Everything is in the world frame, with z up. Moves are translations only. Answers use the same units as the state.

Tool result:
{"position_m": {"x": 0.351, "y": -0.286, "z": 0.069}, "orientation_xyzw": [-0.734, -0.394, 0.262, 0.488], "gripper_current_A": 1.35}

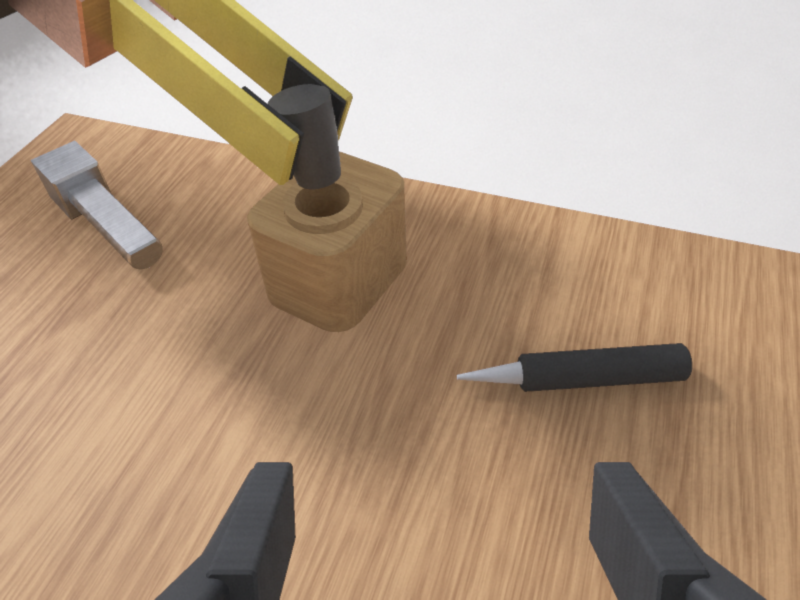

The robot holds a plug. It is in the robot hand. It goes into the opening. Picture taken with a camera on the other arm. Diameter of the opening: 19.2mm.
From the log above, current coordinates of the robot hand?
{"x": 0.351, "y": -0.286, "z": 0.069}

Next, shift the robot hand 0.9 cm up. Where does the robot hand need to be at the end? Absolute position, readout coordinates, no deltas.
{"x": 0.351, "y": -0.286, "z": 0.078}

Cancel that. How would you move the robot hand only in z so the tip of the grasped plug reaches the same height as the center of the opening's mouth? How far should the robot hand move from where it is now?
{"x": 0.000, "y": 0.000, "z": -0.010}
